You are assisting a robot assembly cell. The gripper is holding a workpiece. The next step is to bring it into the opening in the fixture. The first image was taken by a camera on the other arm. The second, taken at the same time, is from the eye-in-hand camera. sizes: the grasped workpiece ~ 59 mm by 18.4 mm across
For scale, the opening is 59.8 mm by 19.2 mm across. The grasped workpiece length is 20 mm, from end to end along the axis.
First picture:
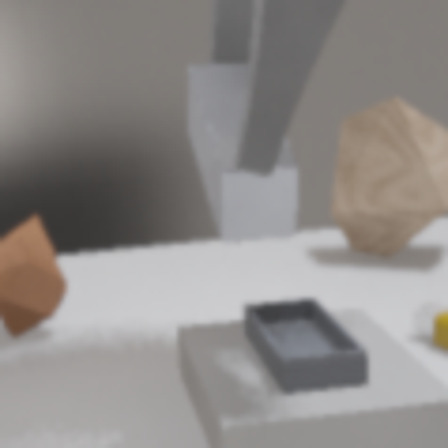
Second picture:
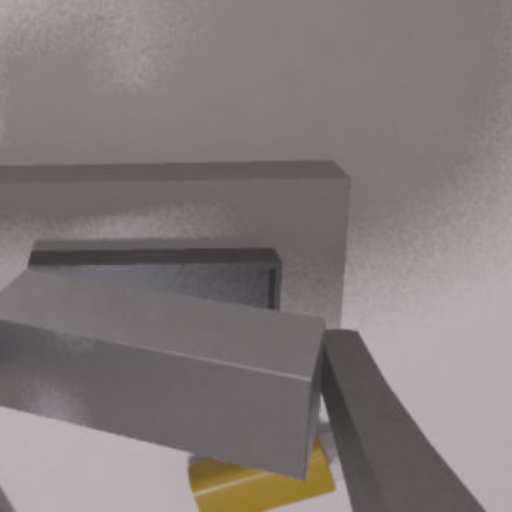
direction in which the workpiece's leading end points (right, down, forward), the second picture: [0.39, -0.26, 0.88]
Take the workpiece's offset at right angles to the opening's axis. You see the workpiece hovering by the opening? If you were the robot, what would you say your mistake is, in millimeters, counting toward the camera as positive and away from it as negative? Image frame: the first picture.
+3 mm
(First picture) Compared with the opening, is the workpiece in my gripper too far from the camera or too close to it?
It's too close to the camera.
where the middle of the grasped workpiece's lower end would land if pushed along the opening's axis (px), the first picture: (248, 331)
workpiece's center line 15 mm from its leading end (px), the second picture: (138, 376)
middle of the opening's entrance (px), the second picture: (154, 305)
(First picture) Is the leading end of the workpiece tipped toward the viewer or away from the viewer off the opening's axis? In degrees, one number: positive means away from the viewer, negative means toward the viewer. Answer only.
21
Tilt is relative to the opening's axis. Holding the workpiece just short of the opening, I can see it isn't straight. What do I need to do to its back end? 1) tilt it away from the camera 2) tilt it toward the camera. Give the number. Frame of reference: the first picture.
1
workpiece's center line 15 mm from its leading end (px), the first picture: (239, 130)
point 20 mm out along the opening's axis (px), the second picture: (159, 346)
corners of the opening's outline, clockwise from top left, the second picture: (33, 271), (275, 268), (272, 338), (36, 340)
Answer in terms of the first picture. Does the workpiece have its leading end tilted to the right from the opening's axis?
no
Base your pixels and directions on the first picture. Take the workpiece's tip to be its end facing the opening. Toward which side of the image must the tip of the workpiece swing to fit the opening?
Right
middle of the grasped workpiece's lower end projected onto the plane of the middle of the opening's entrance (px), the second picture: (152, 251)
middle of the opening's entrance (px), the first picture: (300, 325)
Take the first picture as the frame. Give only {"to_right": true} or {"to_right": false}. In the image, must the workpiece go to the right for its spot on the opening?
{"to_right": true}
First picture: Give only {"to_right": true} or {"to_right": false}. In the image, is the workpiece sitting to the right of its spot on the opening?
{"to_right": false}
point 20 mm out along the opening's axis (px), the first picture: (296, 254)
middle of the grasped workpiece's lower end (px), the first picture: (238, 182)
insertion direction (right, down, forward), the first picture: [0.05, 0.96, 0.28]
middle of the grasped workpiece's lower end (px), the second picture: (164, 334)
